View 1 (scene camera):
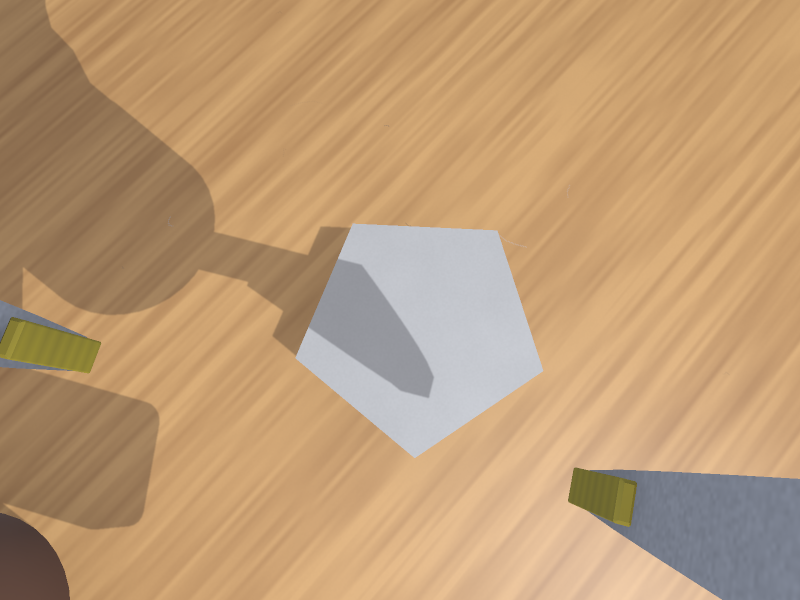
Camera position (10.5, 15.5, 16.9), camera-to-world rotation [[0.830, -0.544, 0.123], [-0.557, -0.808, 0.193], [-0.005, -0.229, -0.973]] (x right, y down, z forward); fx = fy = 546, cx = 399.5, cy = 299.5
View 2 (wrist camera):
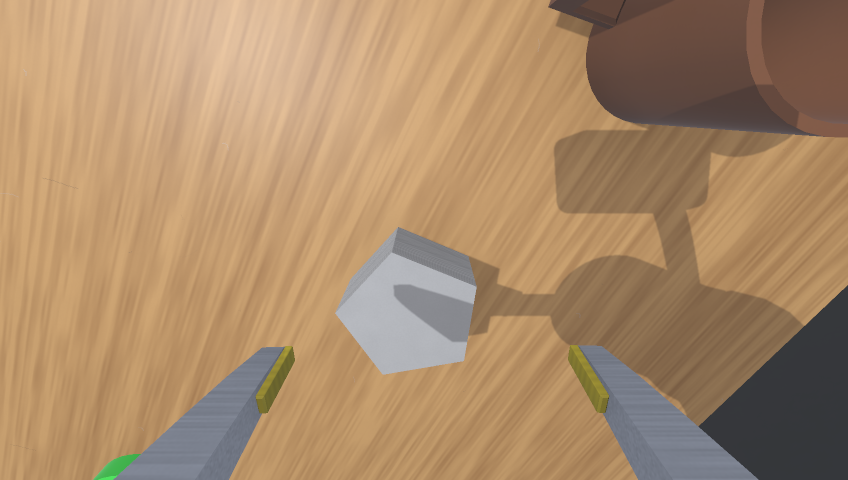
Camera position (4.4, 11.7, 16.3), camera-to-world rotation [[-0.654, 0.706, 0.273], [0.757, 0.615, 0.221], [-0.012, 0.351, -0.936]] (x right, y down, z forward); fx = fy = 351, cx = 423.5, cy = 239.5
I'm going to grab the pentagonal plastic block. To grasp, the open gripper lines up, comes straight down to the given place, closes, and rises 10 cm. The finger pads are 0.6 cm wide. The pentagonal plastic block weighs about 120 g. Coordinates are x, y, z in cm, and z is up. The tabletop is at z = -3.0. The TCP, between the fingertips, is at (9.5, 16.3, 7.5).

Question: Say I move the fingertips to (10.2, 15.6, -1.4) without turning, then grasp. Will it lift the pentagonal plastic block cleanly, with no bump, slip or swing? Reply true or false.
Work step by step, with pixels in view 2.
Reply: Open fingertips: (335, 246) and (489, 244)
Their height above the table: 1.6 cm
Way in: clear.
The fingers overlap it by 2.3 cm from their tips.
They meet a corner or a slope.
That's too steep for friction to hold.
Answer: false

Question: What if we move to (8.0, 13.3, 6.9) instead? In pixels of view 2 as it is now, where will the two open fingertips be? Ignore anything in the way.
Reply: (241, 250) and (530, 247)

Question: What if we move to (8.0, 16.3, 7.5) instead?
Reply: (323, 320) and (608, 319)

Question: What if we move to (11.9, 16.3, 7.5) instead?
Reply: (254, 397) and (512, 396)
